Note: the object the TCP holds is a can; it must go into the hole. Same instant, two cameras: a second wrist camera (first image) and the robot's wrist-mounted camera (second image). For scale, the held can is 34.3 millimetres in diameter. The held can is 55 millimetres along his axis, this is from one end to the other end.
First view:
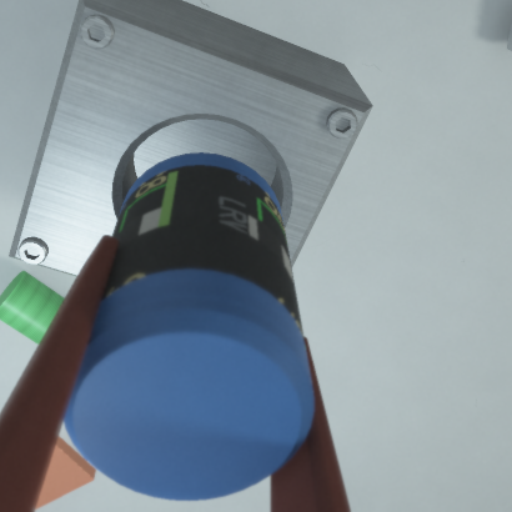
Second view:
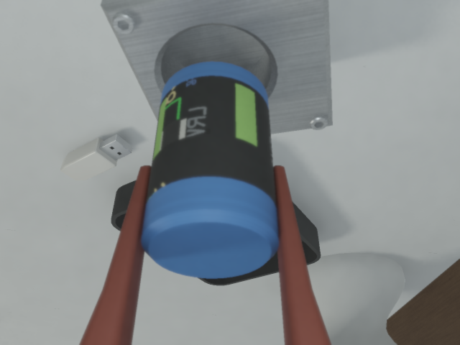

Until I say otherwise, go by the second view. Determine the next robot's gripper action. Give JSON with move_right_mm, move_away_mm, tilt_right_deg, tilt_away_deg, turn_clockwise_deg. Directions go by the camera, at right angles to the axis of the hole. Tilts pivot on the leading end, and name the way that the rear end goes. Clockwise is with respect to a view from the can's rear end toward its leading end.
{"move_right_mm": 0.2, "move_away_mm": -0.2, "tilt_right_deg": 0, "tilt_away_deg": 0, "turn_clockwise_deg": 0}
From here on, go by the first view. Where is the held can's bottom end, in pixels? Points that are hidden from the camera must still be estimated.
[202, 222]
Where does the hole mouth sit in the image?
[202, 199]
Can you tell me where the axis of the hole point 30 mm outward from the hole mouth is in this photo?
[197, 272]
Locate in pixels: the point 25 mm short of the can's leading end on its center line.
[197, 291]
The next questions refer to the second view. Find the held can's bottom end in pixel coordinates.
[214, 100]
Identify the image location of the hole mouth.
[216, 77]
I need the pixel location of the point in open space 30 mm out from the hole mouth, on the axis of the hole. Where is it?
[214, 143]
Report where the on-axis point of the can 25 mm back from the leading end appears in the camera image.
[213, 160]
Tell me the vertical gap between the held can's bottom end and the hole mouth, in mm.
11.2 mm
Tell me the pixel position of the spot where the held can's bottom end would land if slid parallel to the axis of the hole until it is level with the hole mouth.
[215, 77]
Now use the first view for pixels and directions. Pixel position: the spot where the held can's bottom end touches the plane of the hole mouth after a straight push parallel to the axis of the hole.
[203, 199]
